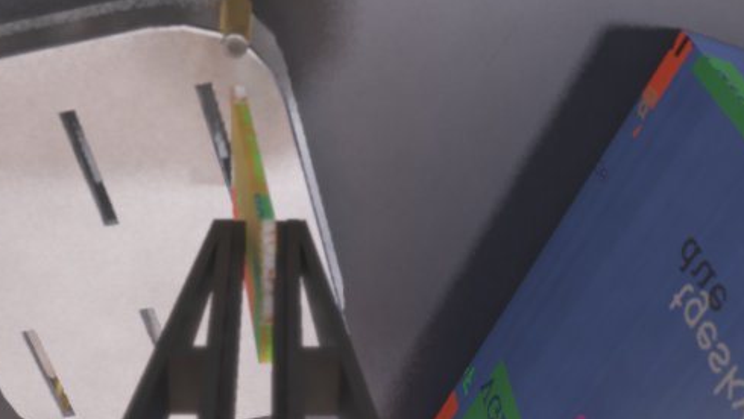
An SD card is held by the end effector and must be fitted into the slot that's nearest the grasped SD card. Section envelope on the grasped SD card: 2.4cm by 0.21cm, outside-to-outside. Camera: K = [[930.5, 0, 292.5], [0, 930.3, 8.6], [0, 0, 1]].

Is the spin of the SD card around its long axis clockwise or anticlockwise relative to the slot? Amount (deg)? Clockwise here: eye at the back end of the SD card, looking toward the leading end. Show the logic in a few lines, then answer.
Across its leading end, its midline runs from (231, 151) to (244, 150)
Matched to the slot, that would run from (231, 153) to (244, 149)
So it's rolled about 13° clockwise
Answer: 13° clockwise
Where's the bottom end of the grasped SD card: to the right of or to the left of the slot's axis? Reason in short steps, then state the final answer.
Leading end at (237, 151), slot at (222, 145)
Gap along the axis ≈ 6.6 mm
Pushed straight in, it lands at (238, 127)
Its miss has a component of 15.4 px to the right
Scale that way ≈ 6.1 px/mm
Offset = 15.4 / 6.1 = 2.5 mm
Answer: Right
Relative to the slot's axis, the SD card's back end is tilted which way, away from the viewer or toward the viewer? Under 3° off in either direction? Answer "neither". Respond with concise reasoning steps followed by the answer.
If it were straight, the SD card would be seen about 37° from end-on
It's seen about 35° from end-on
Its back end leans 37 - 35 = 2° toward the viewer, so its leading end points away from the viewer
Answer: neither
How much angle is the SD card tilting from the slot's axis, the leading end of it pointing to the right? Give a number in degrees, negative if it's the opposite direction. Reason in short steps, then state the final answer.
Leading end at (237, 151)
30 mm back along its center line: (264, 283)
If it were straight, that would be at (233, 291)
The difference has a component of 31.1 px to the right
At about 7.78 px/mm, that's 31.1 / 7.78 = 4.0 mm
Its back end leans asin(4.0 / 30) = 8° that way, so its leading end points to the left
Answer: -8
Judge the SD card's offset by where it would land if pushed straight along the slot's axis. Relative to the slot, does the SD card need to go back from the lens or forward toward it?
Back from the lens, 3.7 mm.
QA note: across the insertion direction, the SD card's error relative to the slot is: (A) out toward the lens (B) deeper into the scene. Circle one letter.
A
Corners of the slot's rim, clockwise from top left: (195, 85), (210, 83), (246, 200), (233, 202)
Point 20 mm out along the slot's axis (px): (217, 226)
